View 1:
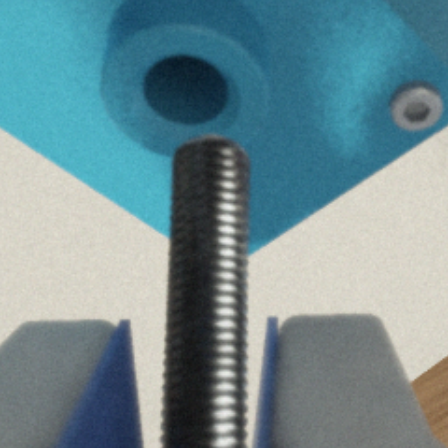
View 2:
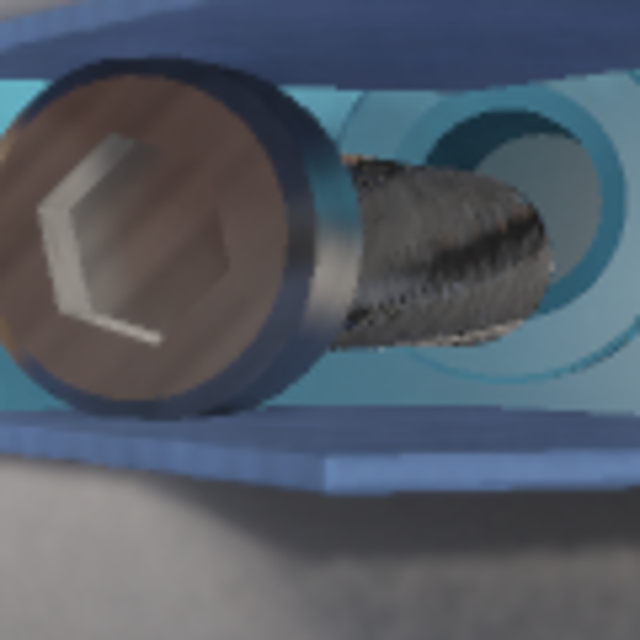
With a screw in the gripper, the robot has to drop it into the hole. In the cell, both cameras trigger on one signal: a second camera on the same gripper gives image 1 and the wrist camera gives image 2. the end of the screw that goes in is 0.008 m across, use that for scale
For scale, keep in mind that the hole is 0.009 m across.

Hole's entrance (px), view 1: (185, 99)
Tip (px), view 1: (211, 157)
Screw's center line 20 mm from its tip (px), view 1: (206, 333)
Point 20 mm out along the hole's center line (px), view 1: (174, 242)
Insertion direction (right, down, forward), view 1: [-0.03, -0.85, 0.53]
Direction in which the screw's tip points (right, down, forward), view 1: [-0.02, -0.93, 0.38]
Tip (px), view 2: (471, 259)
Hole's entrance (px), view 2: (505, 201)
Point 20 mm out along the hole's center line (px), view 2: (467, 186)
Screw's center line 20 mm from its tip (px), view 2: (340, 251)
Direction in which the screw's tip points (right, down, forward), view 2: [0.36, 0.00, 0.93]
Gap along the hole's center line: 7.7 mm
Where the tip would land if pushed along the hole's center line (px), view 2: (485, 261)
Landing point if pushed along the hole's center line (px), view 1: (213, 106)

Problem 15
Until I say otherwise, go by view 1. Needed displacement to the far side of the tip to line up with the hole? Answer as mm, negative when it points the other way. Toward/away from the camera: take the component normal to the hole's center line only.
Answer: -0.4

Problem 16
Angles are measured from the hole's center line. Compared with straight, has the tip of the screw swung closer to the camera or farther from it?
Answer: closer

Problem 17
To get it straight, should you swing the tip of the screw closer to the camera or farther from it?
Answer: farther

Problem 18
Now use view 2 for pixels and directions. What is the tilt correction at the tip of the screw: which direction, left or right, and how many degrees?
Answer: Left, 10°

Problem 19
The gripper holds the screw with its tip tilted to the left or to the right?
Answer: The tip is tilted to the right.
